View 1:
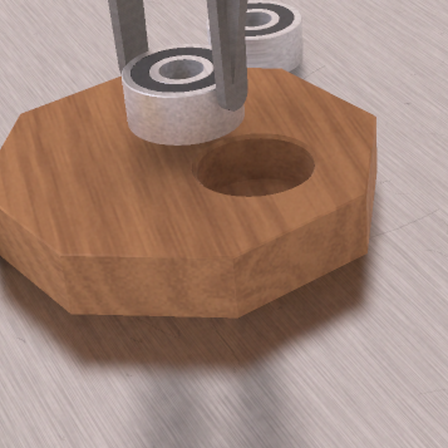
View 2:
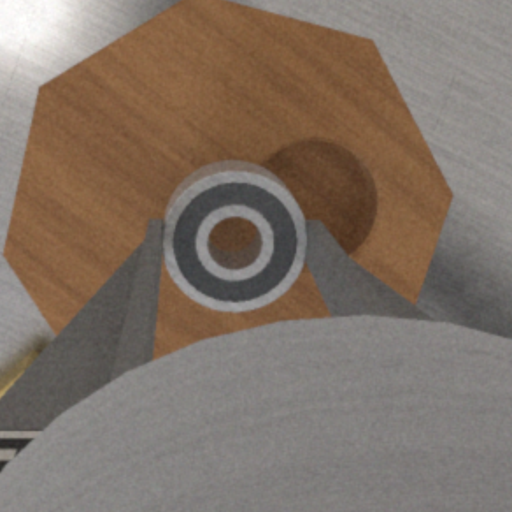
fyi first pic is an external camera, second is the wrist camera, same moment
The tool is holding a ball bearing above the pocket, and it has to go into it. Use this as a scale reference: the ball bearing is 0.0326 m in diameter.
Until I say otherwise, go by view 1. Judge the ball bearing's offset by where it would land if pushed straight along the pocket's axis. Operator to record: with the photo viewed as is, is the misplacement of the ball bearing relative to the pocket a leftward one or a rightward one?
Leftward
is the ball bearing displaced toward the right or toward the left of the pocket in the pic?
toward the left
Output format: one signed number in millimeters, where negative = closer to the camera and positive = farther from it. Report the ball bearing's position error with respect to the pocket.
12.0
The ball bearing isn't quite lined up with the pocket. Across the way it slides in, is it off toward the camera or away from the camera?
away
